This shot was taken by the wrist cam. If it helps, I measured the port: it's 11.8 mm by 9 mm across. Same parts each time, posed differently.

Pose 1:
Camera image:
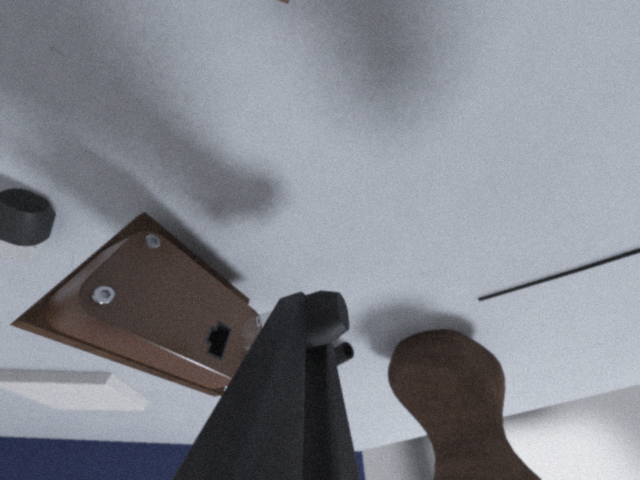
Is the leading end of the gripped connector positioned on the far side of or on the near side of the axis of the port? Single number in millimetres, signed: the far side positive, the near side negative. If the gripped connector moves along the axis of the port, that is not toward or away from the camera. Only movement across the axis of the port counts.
-4.0
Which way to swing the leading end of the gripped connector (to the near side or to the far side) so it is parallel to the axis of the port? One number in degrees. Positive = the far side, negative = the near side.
0

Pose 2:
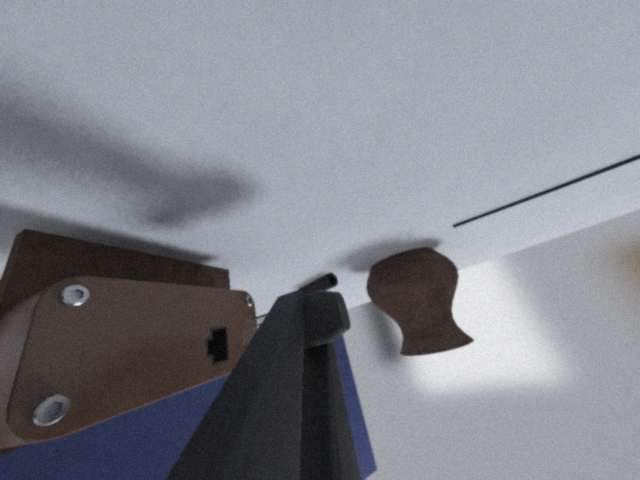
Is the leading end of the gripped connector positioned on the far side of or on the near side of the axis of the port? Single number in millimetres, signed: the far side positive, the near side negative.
0.0
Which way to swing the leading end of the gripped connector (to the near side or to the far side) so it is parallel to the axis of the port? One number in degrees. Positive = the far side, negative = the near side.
0

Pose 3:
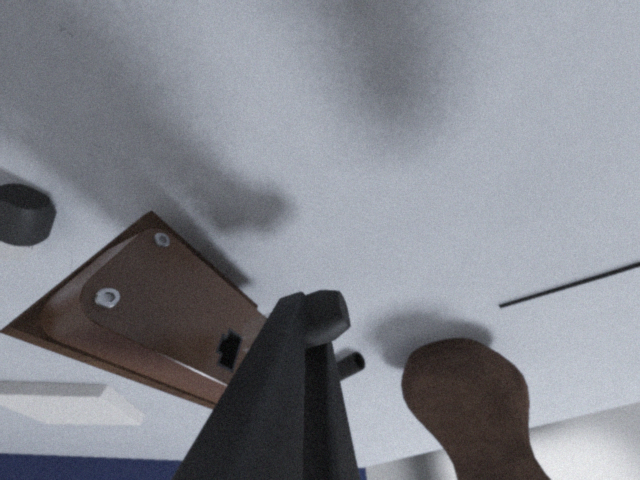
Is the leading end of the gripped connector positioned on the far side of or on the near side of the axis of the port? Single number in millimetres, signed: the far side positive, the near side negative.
-1.2
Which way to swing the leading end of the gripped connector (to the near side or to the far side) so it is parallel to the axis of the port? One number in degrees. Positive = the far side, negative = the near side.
2

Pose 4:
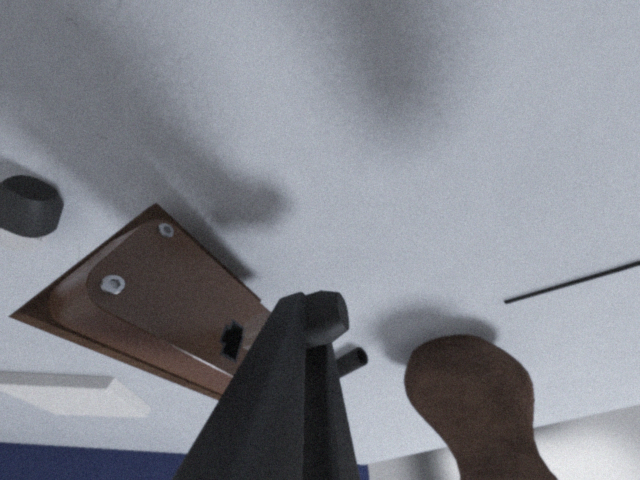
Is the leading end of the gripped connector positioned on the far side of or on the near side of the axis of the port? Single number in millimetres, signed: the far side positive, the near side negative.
0.0
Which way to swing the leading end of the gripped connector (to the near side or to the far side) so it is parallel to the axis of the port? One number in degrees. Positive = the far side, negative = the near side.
0
